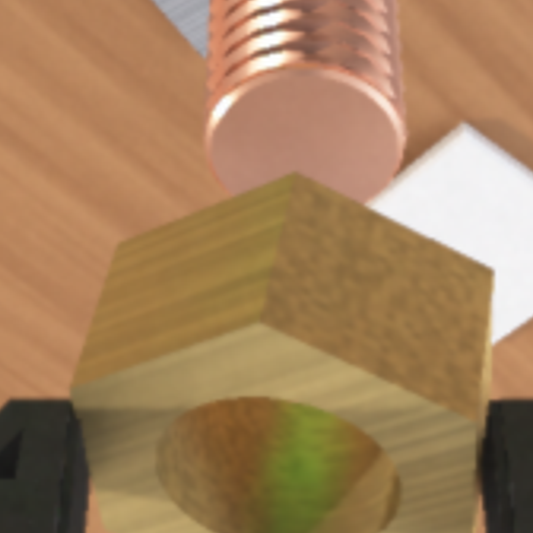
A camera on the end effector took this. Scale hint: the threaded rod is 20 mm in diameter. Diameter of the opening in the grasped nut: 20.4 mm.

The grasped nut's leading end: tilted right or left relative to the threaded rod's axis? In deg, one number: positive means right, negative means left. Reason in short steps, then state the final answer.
Leading end at [309, 329]
10 mm back along its center line: [291, 415]
If it were straight, that would be at [310, 416]
The difference has a component of 19.7 px left
At about 11.89 px/mm, that's 19.7 / 11.89 = 1.7 mm
Its rear end leans asin(1.7 / 10) = 10° that way, so its leading end points right
Answer: 10

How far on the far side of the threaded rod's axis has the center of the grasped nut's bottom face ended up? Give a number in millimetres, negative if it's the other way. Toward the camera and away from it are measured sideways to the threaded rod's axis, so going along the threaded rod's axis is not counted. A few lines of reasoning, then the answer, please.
Leading end at [309, 329], threaded rod at [304, 151]
Gap along the axis ≈ 22.2 mm
Pushed straight on, it lands at [307, 161]
Its miss has a component of 10.4 px farther from the camera
Scale that way ≈ 7.92 px/mm
Offset = 10.4 / 7.92 = 1.3 mm
Answer: 1.3

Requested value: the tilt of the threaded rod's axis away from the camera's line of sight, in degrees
41

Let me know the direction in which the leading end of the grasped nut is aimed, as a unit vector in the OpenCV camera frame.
[0.17, -0.75, 0.64]

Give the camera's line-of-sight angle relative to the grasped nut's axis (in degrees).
47

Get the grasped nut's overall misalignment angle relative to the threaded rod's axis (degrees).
10
